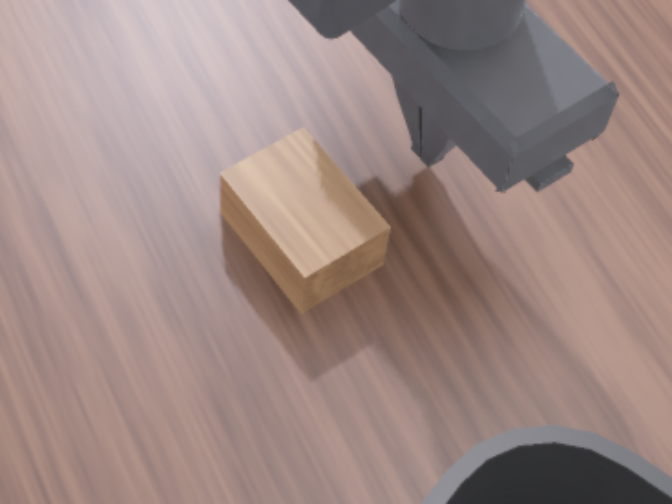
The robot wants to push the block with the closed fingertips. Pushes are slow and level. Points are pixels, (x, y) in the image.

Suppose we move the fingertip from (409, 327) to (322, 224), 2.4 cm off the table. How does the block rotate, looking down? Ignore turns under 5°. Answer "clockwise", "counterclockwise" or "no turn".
no turn
